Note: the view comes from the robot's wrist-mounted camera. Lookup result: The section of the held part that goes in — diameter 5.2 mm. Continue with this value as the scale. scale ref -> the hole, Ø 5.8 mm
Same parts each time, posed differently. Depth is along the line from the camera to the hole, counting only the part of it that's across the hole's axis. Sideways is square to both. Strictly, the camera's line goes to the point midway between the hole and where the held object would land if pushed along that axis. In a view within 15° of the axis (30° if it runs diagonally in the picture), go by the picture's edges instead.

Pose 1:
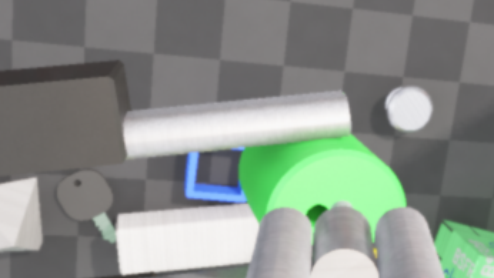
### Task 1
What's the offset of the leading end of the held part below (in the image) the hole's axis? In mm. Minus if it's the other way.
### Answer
-8.5
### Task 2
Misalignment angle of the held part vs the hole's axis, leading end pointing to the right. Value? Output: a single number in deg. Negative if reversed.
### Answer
14
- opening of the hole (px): (317,216)
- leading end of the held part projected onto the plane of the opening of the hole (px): (317,180)
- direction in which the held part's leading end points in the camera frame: [-0.02, -0.31, 0.95]

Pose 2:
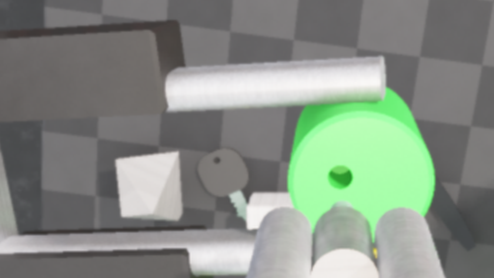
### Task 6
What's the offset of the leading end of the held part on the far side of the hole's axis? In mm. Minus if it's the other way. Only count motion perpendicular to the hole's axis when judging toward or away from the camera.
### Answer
0.0
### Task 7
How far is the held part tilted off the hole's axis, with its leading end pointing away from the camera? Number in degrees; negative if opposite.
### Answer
0
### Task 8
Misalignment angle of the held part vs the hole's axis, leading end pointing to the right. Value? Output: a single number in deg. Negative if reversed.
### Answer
0
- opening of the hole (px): (340,177)
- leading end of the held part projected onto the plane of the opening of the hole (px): (340,177)
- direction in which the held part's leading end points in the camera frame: [-0.02, -0.31, 0.95]

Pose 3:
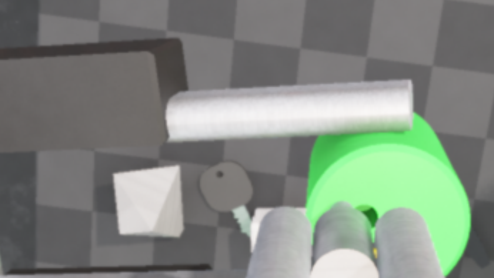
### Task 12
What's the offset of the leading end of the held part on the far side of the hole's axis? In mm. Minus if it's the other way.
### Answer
-1.9
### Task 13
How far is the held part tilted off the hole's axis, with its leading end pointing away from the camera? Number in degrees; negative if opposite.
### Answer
0
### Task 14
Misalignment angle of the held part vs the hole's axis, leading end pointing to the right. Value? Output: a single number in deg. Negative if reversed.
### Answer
0
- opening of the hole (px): (364,217)
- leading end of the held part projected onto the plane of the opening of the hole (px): (341,210)
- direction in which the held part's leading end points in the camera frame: [-0.02, -0.31, 0.95]

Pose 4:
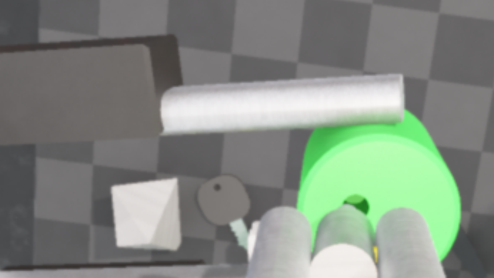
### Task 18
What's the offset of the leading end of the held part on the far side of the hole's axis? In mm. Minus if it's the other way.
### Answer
0.6
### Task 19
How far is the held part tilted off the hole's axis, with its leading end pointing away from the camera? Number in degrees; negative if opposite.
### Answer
1
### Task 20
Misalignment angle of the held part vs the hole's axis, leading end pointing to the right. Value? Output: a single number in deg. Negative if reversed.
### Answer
2
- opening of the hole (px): (355,207)
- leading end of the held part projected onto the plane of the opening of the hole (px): (345,211)
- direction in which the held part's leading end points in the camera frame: [0.01, -0.27, 0.96]

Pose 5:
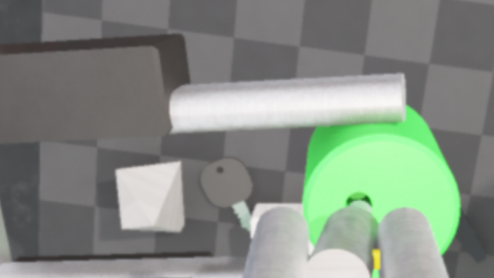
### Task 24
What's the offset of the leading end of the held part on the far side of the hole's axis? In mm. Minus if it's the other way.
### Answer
-1.6
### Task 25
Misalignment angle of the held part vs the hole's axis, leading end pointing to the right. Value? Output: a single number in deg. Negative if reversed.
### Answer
8
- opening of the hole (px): (358,204)
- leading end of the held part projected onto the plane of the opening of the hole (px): (358,197)
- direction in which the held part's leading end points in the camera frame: [0.12, -0.31, 0.94]

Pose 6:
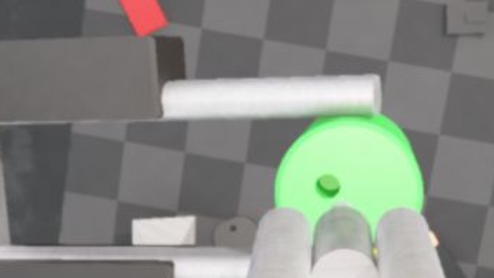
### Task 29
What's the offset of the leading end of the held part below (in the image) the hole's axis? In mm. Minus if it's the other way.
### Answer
1.6
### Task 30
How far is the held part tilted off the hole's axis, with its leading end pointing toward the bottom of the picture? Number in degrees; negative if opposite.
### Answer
-8
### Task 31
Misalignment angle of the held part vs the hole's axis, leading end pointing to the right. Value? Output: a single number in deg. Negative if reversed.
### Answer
-3
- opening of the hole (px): (327,186)
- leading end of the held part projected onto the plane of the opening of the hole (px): (345,193)
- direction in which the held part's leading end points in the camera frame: [-0.02, -0.31, 0.95]

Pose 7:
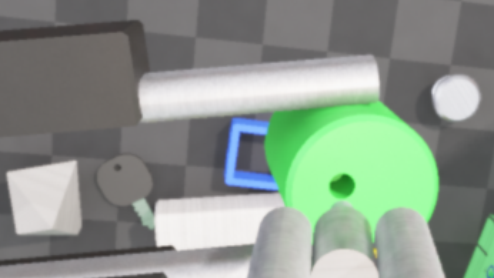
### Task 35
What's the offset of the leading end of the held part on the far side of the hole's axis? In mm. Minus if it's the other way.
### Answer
0.5
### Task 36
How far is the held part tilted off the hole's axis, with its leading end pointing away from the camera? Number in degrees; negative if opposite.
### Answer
6
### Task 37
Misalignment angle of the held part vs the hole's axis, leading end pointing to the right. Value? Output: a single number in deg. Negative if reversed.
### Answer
9
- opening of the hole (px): (342,186)
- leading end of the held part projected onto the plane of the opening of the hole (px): (331,195)
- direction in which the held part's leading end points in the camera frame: [-0.02, -0.31, 0.95]

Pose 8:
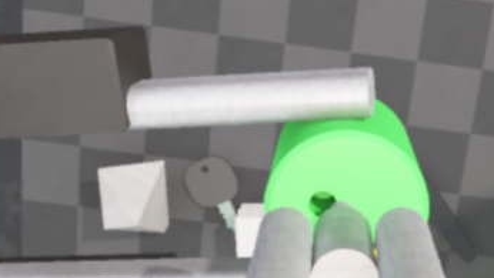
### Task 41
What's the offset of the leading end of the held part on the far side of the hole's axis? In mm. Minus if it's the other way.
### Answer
0.9
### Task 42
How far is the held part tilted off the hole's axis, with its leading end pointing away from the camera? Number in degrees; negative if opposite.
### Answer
0
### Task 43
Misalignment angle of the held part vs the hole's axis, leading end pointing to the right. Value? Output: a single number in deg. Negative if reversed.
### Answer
0
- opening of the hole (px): (322,204)
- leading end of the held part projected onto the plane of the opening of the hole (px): (341,208)
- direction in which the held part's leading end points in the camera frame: [-0.02, -0.31, 0.95]
